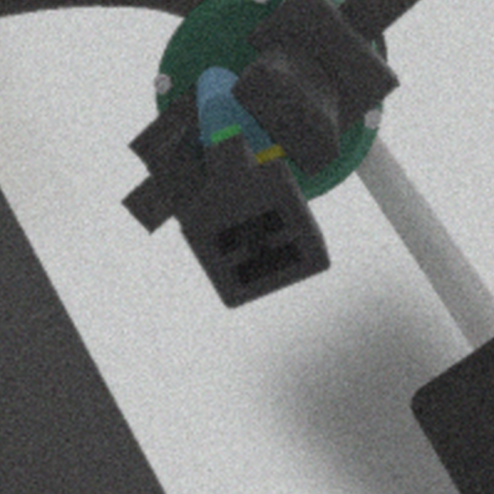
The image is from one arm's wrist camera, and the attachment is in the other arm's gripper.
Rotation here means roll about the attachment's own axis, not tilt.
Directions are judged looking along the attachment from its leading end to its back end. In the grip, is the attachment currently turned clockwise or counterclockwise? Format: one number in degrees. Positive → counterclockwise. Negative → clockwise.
-17.7
